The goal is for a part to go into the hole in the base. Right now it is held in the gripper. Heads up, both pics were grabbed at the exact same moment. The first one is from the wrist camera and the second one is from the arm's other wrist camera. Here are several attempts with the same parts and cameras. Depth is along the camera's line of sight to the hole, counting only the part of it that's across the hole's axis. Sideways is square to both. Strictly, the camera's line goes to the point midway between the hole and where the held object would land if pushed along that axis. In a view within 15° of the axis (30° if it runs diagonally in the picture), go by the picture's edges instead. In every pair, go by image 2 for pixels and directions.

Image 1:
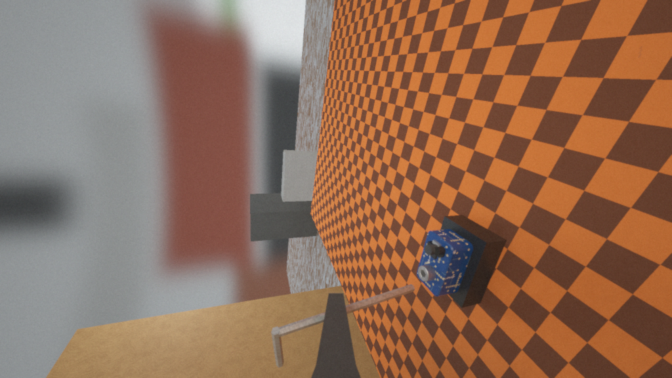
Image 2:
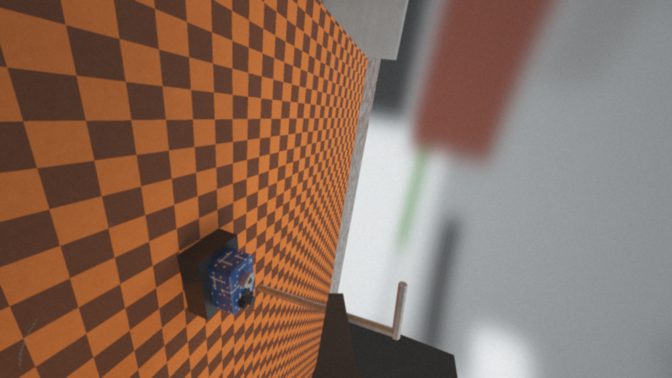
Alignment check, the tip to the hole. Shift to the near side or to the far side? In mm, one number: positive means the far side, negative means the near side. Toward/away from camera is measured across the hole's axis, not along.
6.7

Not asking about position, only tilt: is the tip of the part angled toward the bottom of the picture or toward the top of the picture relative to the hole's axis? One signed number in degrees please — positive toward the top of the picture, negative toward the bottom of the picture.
-3
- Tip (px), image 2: (259, 287)
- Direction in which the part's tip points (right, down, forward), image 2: [-0.93, -0.14, 0.33]

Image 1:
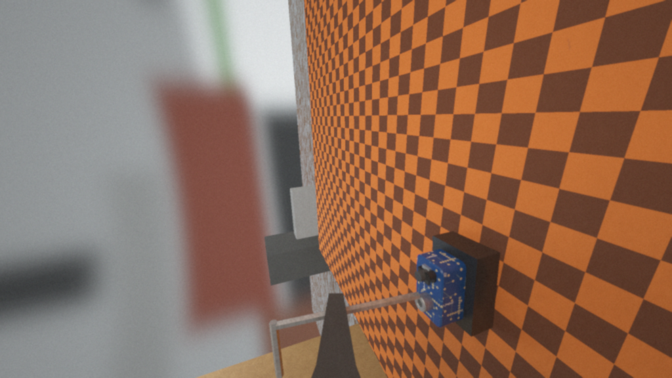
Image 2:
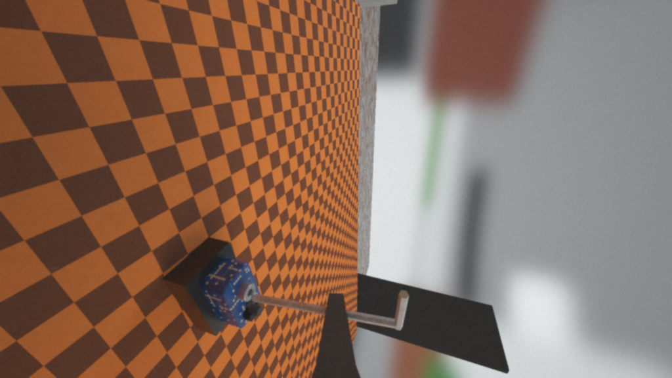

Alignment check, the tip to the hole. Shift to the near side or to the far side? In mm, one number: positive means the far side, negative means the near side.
-5.2

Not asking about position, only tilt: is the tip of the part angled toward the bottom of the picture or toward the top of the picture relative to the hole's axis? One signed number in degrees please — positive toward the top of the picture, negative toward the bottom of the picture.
-6
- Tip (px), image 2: (253, 297)
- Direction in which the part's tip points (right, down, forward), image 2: [-0.97, -0.07, 0.21]

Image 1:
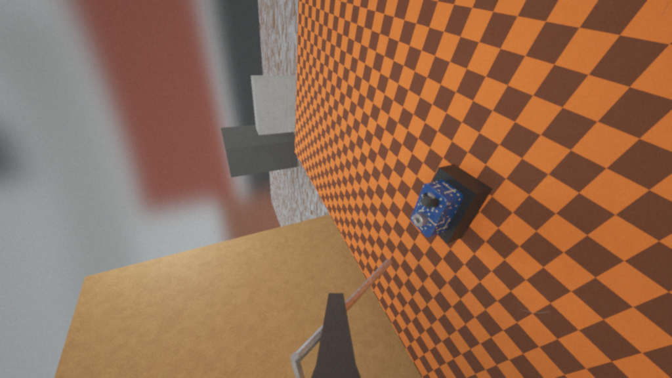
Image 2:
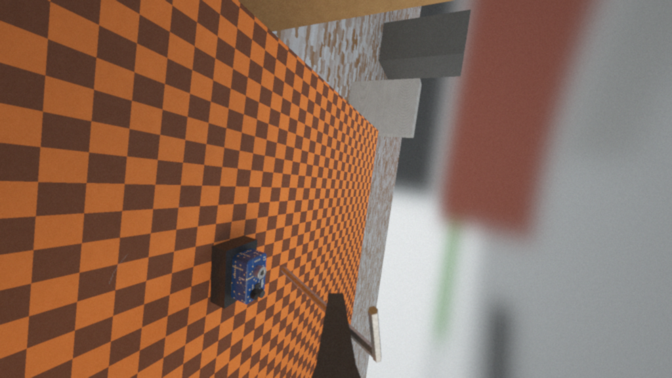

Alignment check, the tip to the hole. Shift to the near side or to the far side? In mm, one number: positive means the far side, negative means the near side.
20.6

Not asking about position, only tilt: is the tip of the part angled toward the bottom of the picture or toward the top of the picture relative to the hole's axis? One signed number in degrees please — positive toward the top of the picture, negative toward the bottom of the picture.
15
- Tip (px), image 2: (283, 269)
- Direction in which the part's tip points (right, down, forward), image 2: [-0.67, -0.22, 0.71]
